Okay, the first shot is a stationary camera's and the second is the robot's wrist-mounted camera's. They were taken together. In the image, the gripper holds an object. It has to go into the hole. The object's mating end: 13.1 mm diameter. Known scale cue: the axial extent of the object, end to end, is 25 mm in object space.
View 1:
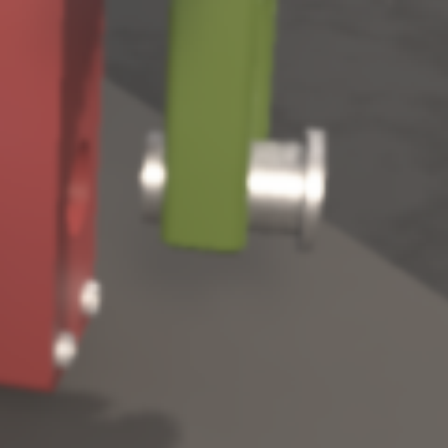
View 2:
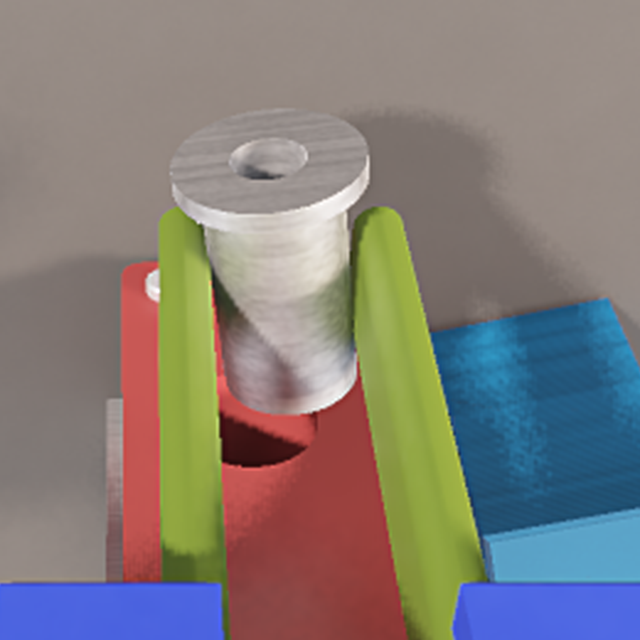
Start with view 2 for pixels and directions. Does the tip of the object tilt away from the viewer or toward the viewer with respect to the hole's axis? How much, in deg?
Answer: 0°
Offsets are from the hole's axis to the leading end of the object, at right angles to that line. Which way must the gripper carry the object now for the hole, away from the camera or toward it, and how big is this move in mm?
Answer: Away from the camera, 4.1 mm.
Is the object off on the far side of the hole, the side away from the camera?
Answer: No
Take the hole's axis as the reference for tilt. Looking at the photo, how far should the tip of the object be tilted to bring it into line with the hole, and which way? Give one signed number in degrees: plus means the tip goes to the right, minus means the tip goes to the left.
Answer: -8°
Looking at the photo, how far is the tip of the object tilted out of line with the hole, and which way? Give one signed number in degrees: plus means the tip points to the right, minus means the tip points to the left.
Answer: 8°
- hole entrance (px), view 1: (79, 187)
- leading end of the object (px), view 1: (145, 177)
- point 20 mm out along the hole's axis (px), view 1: (212, 204)
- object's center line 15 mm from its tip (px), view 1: (248, 186)
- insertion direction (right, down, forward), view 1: [-0.97, -0.12, 0.21]
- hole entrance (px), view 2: (248, 418)
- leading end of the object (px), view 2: (290, 370)
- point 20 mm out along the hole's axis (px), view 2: (256, 266)
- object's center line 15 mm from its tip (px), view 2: (277, 247)
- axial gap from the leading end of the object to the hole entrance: 10.5 mm
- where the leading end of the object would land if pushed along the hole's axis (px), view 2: (284, 448)
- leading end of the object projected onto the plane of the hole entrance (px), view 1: (75, 168)
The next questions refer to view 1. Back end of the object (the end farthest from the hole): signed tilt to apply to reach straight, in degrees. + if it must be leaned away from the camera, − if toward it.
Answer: -8°
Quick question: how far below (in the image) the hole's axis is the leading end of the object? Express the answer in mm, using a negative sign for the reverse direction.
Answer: -2.7
